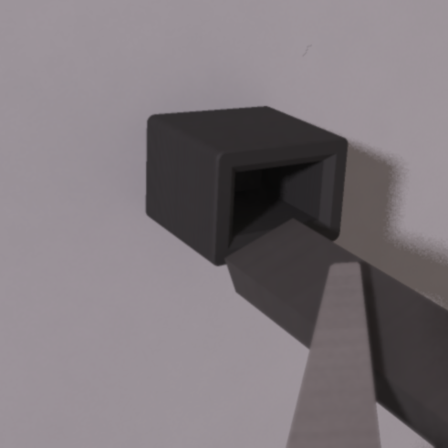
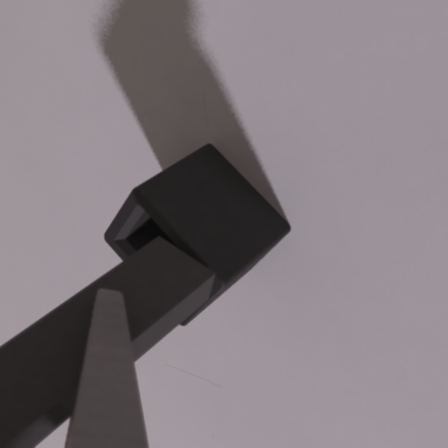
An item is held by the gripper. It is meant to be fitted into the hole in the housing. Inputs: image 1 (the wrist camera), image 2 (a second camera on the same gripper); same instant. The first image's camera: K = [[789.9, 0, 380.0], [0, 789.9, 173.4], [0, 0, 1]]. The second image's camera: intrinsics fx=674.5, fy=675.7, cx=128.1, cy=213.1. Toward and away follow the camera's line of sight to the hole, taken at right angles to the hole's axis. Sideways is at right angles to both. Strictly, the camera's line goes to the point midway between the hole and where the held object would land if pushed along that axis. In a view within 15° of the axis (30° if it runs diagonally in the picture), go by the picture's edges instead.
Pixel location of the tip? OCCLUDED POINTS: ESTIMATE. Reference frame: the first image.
(262, 252)

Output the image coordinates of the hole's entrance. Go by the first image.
(284, 200)

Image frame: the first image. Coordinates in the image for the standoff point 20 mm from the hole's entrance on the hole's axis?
(349, 236)

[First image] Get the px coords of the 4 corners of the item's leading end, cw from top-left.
(227, 257), (287, 222), (294, 248), (236, 283)

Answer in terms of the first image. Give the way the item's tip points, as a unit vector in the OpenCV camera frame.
[-0.64, -0.30, 0.70]

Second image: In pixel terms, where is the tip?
(186, 265)

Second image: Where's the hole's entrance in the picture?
(158, 259)

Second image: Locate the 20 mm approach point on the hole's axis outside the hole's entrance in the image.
(97, 304)

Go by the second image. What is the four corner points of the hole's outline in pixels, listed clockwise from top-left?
(140, 213), (200, 279), (176, 305), (120, 242)

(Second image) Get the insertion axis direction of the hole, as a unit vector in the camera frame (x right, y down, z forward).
[0.66, -0.42, 0.62]

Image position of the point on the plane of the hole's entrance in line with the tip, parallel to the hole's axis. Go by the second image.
(193, 260)

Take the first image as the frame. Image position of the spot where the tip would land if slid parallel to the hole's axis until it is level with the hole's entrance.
(254, 248)

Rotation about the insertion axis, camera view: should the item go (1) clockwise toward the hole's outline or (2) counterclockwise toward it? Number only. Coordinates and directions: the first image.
1

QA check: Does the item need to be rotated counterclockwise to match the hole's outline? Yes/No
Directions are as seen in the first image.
No

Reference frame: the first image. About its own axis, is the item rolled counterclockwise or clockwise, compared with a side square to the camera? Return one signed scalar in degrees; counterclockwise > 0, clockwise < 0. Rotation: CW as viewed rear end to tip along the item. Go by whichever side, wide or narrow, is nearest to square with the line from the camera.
-31

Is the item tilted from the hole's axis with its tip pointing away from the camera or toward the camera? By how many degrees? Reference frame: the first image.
0 degrees

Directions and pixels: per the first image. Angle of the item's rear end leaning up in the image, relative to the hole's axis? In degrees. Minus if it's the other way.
-1

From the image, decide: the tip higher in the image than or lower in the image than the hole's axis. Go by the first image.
Lower
